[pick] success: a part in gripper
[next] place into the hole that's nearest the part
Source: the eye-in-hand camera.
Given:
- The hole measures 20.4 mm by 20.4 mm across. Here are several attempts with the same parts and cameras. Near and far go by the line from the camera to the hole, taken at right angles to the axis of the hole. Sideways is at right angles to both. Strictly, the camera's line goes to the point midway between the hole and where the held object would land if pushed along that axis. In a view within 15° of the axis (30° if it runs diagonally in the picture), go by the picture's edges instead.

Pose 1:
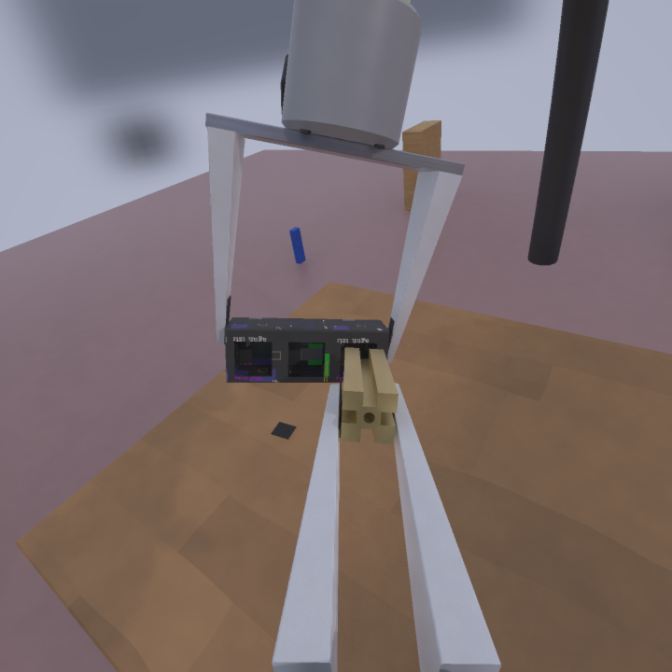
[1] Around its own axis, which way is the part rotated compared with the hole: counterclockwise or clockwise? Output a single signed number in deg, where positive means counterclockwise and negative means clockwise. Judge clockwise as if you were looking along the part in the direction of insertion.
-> -0.7
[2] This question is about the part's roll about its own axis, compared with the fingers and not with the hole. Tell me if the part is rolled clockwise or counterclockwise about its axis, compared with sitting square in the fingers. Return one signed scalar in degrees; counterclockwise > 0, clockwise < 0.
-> -4.5
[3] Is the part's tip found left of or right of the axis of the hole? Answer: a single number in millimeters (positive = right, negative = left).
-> 0.8
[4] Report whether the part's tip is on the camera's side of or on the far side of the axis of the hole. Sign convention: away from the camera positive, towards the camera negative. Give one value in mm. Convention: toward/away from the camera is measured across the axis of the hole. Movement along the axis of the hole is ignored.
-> -1.8

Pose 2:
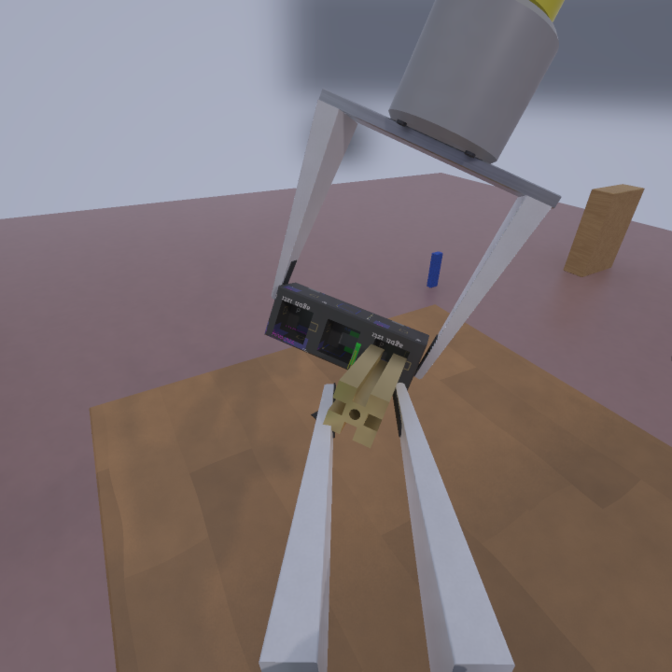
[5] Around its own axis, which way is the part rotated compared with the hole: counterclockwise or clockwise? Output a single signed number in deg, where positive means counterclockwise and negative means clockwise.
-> 0.0
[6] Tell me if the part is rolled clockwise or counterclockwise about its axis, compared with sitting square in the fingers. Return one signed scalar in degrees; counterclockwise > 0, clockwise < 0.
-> -21.0
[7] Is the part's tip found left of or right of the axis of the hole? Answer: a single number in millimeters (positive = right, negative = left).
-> 0.1

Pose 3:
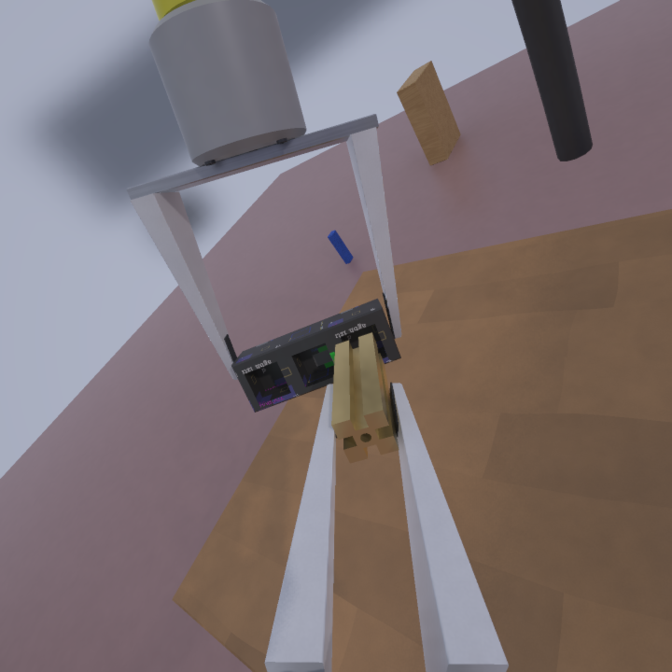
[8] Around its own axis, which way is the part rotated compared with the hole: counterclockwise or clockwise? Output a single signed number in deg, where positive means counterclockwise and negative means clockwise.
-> -1.1
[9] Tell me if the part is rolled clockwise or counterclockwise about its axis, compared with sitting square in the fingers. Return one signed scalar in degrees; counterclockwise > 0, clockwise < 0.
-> 19.1
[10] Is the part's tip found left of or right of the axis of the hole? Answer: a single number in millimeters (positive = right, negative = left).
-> -2.7
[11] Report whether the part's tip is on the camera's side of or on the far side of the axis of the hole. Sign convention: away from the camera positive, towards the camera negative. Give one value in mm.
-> -0.5

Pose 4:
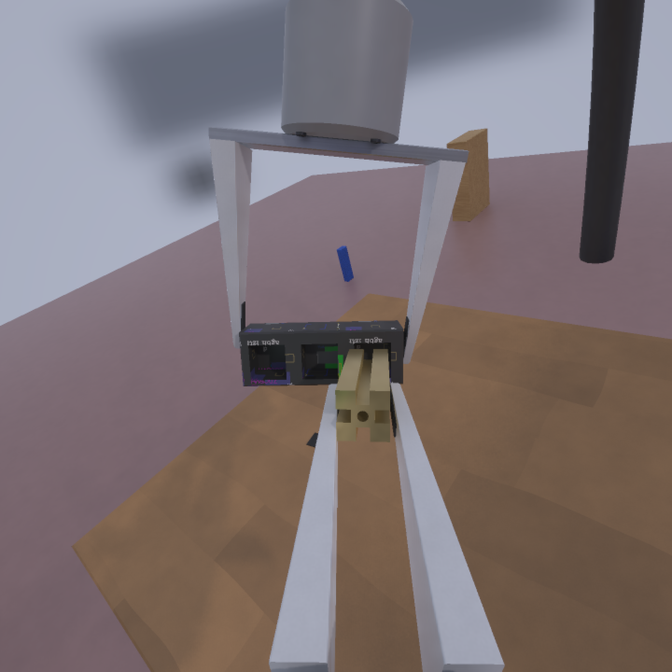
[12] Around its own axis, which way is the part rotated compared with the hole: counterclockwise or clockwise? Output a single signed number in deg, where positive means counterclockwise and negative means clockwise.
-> 0.0
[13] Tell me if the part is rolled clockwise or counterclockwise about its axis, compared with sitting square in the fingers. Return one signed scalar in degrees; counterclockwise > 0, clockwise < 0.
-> 0.0
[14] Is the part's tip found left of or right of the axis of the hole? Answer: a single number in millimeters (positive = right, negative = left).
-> -2.8

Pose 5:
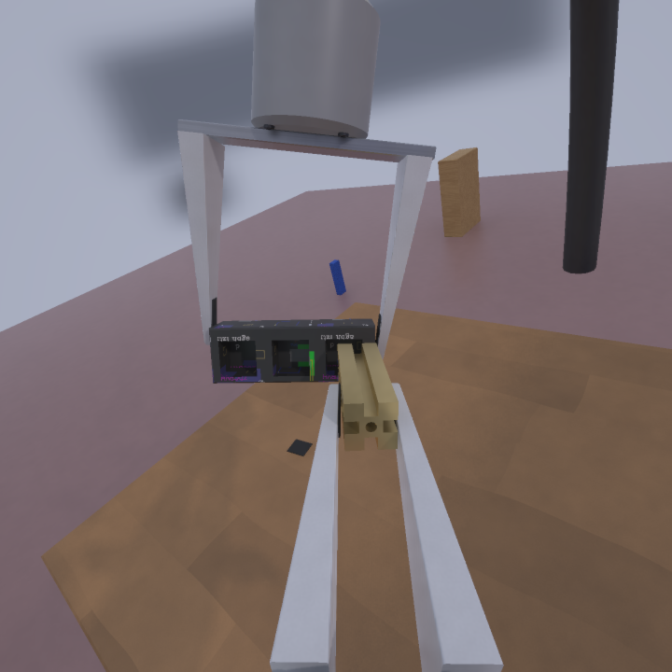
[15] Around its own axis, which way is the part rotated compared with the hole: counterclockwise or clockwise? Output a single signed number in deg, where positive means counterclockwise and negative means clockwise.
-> 0.5
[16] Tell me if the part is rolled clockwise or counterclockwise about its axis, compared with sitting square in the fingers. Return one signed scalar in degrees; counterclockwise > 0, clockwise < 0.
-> -0.3
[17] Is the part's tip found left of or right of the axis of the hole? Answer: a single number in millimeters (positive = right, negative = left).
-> 6.7
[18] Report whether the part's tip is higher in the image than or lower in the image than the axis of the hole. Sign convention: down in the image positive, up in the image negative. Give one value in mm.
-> -0.3

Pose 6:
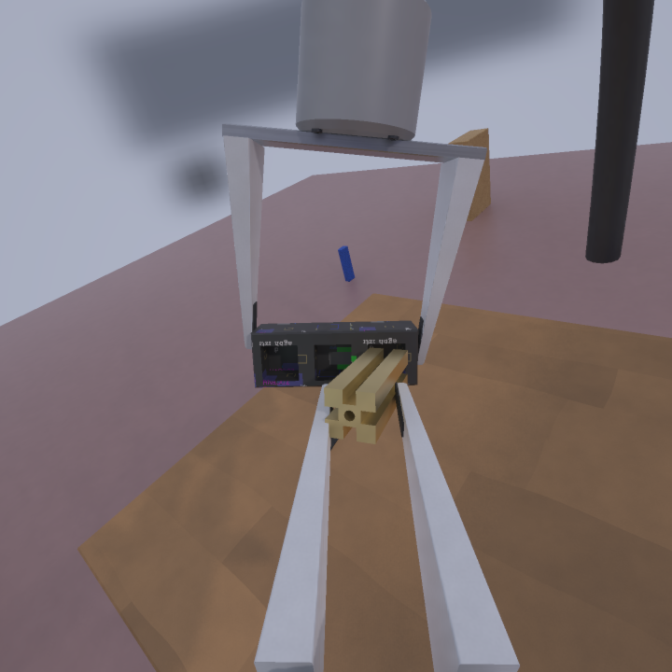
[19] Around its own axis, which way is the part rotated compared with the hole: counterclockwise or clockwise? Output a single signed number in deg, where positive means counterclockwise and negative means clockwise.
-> -0.3
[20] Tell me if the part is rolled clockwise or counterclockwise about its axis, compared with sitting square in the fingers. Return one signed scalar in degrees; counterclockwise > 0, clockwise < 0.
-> -0.3
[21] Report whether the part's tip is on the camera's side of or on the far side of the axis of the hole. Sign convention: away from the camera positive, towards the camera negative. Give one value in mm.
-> 0.1

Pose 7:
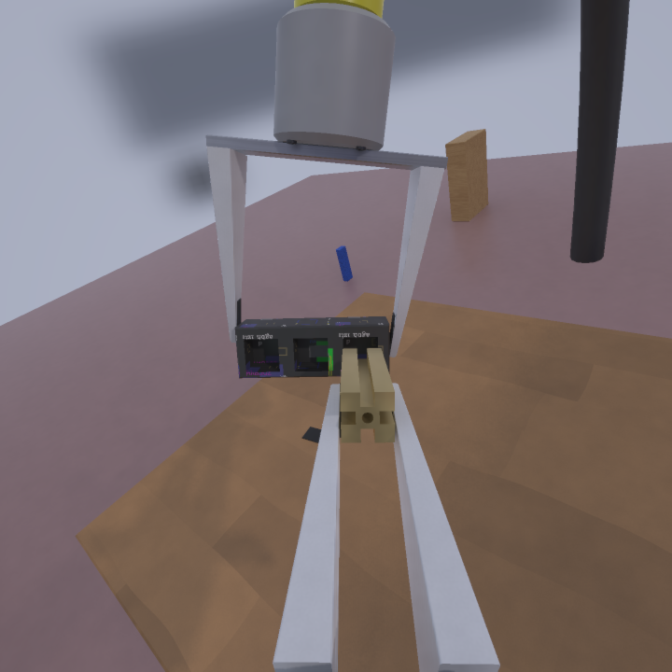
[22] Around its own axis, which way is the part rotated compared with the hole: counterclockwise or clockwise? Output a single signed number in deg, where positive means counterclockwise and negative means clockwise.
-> 0.0
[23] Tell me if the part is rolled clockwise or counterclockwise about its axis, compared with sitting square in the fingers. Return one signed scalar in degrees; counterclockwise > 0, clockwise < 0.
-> 0.0
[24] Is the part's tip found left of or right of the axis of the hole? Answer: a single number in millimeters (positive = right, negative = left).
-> 0.0
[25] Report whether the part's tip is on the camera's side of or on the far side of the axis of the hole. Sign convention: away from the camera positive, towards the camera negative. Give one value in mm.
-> 0.0

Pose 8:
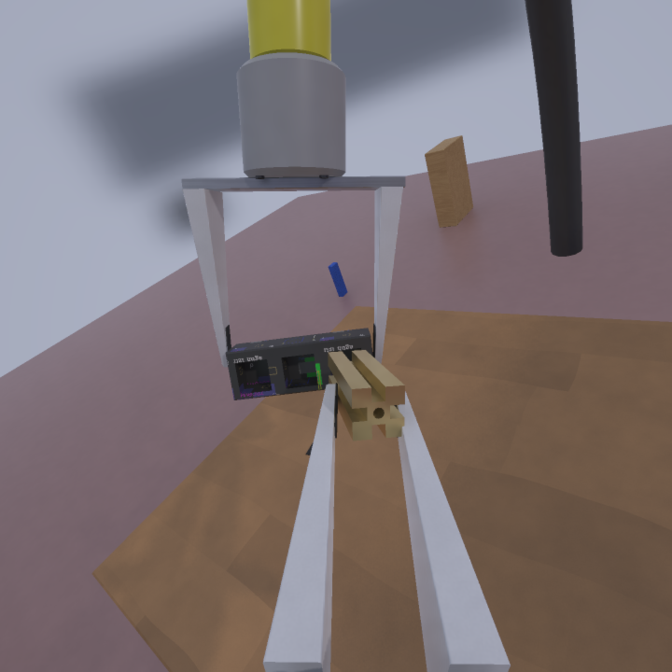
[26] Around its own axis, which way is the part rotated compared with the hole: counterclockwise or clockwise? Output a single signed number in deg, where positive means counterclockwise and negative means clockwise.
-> -5.8
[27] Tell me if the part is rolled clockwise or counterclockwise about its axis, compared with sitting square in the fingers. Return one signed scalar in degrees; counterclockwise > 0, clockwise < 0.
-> 0.1
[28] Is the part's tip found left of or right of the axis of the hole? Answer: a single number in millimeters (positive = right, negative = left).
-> 0.0
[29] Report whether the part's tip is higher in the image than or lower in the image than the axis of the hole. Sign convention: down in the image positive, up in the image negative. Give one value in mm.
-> -7.6
